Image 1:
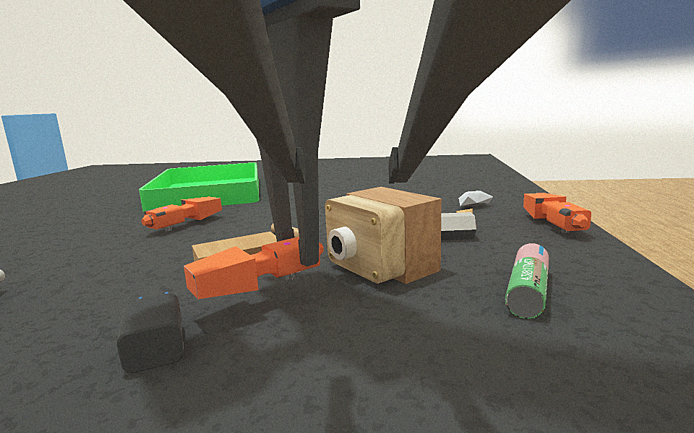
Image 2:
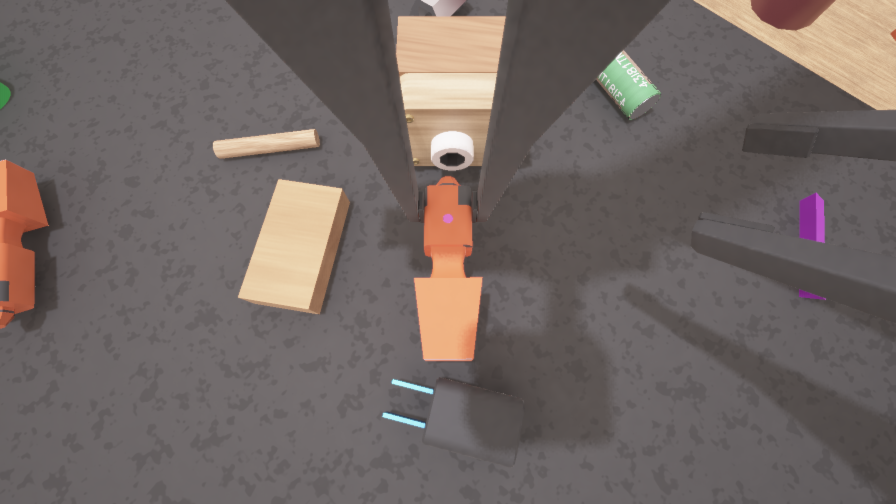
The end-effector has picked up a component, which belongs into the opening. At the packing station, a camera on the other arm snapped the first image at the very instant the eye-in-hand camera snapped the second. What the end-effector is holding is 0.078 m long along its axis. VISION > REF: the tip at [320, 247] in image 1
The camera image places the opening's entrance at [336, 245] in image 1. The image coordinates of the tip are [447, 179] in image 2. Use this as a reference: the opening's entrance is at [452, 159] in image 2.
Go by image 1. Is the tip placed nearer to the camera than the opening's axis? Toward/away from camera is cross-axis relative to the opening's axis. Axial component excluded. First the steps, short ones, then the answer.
Image 1: tip at [320, 247], opening at [336, 245]
Image 2: tip at [447, 179], opening at [452, 159]
Let g be the gap along the axis, d the offset away from image 1's camera, and s the offset downward in image 1
s ≈ -0.8 mm
In image 1 it looks 9.7 mm out along the axis: 0.85 g + 0.53 d = 9.7
In image 2 it looks -2.0 mm across the axis (right is positive): -0.93 d + 0.37 s = -2.0
Solving: g = 10.3 mm, d = 1.8 mm
Answer: no
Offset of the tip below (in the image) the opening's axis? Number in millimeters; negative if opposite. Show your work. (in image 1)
Tip at [320, 247], opening at [336, 245]
Gap along the axis ≈ 10.3 mm
Pushed straight in, it lands at [334, 244]
Its miss has a component of 1.4 px toward the top of the picture
Scale that way ≈ 1.62 px/mm
Offset = 1.4 / 1.62 = 0.9 mm
Answer: -0.9
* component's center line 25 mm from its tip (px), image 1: [284, 257]
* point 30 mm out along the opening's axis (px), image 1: [293, 256]
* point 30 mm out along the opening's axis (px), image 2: [452, 220]
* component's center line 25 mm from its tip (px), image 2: [448, 231]
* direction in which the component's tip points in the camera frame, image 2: [0.00, -0.95, 0.33]
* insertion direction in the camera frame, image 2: [0.00, -0.95, 0.31]
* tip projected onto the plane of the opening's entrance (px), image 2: [447, 159]
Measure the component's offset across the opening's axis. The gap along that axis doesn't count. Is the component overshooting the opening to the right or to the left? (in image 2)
left
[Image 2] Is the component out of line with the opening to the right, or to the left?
left
